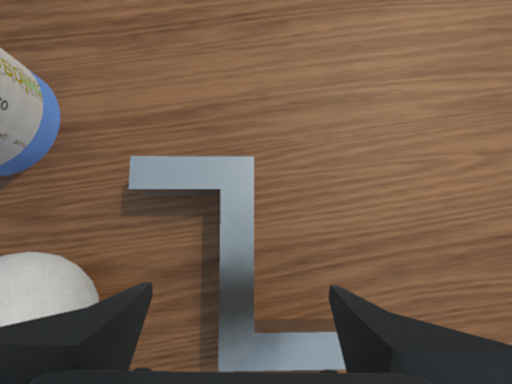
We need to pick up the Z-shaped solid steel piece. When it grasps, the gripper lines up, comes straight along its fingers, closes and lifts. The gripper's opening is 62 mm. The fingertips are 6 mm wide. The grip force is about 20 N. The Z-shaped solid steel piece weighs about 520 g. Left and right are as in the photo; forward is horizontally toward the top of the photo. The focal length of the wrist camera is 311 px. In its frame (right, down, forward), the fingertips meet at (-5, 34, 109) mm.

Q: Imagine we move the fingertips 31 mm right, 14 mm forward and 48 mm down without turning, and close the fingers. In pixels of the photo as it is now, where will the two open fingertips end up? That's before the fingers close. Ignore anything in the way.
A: (242, 244) and (362, 246)

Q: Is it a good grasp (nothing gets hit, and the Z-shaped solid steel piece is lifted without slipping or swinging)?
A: No.
